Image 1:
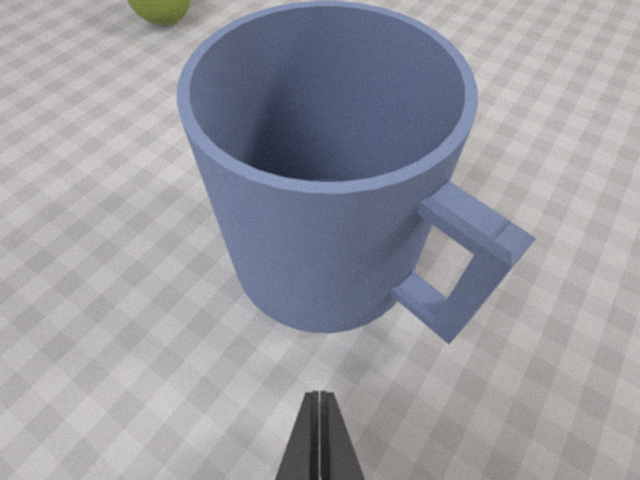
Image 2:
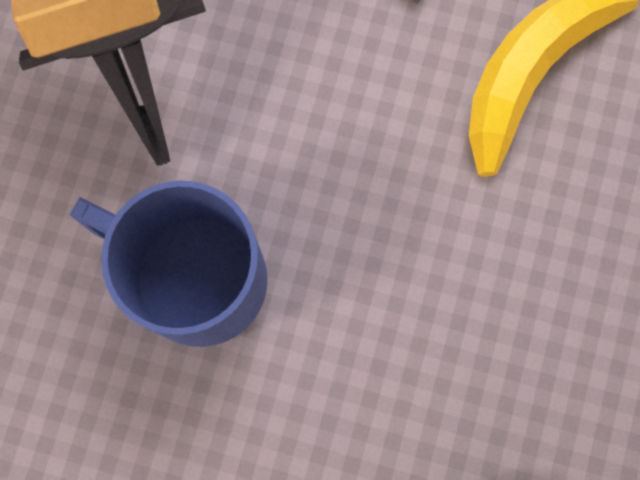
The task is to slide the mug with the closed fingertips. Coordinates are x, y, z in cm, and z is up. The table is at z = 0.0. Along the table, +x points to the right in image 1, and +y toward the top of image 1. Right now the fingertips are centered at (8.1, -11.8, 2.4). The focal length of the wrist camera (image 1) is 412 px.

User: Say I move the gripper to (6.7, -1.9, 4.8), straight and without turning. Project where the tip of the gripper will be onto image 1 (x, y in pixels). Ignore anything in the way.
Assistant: (286, 138)

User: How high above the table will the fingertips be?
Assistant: 4.8 cm

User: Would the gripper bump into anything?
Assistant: Yes.
